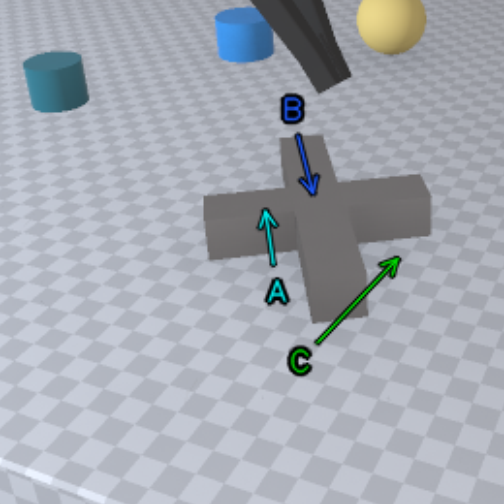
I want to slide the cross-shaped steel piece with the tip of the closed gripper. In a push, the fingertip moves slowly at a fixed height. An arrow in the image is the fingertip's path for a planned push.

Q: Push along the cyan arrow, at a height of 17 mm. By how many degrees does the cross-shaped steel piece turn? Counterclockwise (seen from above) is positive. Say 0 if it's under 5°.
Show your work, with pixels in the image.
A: The push goes from (273, 264) to (265, 211).
In the image, it goes mostly up.
The center of mass is at (317, 215). Projected to the push's height, it's at (317, 208).
The push's line passes left of the center of mass.
Pushing up, left of the center of mass, turns it clockwise.
Answer: -24
